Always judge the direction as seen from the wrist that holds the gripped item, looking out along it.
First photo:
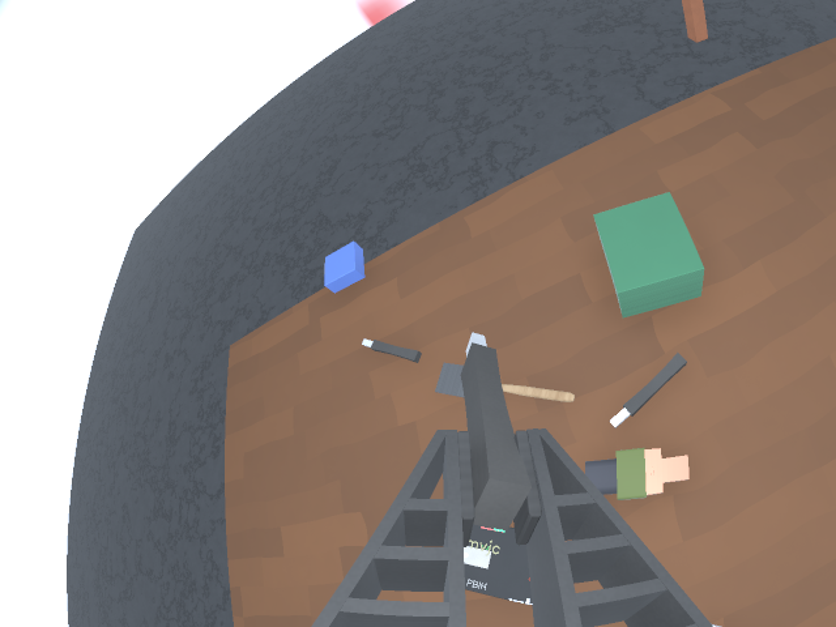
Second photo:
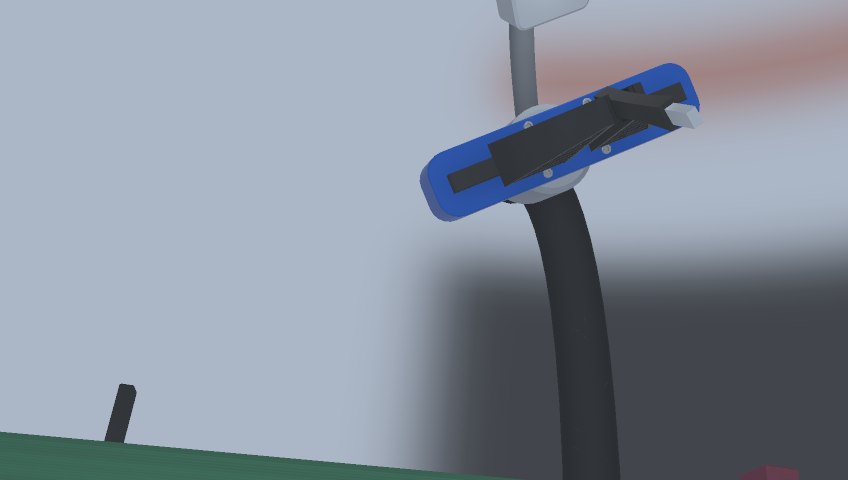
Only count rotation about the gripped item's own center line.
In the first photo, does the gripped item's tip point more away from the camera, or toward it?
Away

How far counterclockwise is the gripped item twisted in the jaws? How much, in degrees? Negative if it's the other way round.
-15

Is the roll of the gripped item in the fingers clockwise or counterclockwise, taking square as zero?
Clockwise
